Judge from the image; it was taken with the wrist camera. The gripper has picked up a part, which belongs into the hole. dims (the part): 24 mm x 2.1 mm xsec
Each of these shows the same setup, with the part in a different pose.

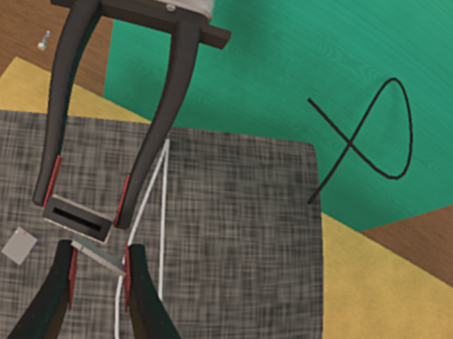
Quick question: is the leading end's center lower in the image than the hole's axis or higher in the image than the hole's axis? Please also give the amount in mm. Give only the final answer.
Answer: lower, 14 mm
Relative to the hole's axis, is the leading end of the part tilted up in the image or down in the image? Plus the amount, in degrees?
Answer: 0.0°
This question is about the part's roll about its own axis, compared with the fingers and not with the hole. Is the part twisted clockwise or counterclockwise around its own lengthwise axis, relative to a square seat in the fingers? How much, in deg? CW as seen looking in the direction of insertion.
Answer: clockwise, 29.6°
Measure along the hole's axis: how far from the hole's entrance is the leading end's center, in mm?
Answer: Can't tell exactly when looking along the axis: probably 0 to 16 mm. A side view would help.

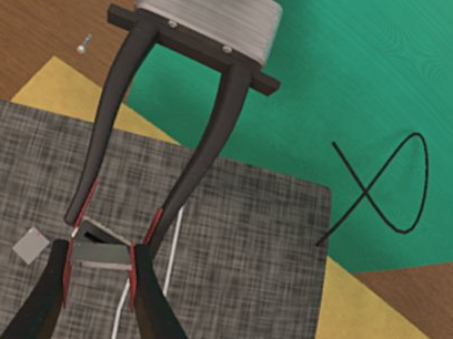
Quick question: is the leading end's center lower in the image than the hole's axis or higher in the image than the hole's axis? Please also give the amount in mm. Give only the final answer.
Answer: higher, 2 mm
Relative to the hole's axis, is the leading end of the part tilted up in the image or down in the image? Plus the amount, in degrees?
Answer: up, 8.2°
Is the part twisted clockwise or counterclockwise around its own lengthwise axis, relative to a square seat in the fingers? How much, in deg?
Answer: clockwise, 1.6°
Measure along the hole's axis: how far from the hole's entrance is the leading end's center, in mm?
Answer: Can't tell exactly when looking along the axis: probably 2 to 21 mm. A side view would help.
